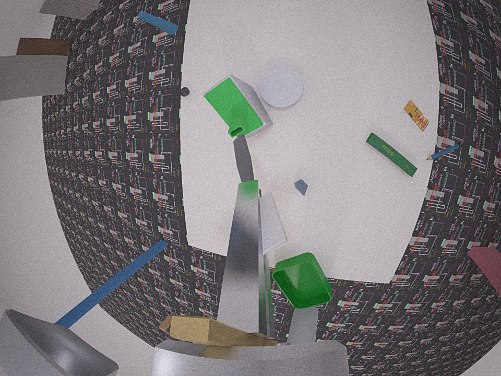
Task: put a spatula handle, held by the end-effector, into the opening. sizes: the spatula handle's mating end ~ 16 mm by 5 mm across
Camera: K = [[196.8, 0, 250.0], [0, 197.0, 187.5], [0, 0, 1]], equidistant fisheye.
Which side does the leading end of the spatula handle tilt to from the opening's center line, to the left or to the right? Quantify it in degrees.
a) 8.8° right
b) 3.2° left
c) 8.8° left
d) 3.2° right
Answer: c
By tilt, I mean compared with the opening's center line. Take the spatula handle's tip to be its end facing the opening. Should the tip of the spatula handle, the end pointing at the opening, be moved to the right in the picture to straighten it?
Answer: Yes
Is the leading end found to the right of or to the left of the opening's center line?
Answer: Right
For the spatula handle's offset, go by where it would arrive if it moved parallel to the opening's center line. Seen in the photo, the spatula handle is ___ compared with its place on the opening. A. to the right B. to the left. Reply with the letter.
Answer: A
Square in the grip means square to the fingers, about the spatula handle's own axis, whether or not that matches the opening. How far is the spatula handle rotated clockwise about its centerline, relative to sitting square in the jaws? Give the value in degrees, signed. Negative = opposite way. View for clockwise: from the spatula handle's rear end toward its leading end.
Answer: -25.2
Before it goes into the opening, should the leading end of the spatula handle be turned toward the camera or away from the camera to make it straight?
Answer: toward
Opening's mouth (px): (236, 131)
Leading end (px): (238, 137)
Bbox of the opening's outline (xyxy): [230, 127, 242, 135]
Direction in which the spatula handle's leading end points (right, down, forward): [-0.14, -0.60, 0.79]
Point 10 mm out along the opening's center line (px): (235, 135)
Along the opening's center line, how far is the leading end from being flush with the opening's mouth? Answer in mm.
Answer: Hard to tell from this far: probably 18 to 44 mm. A closer look would help.
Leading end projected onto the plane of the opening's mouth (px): (240, 129)
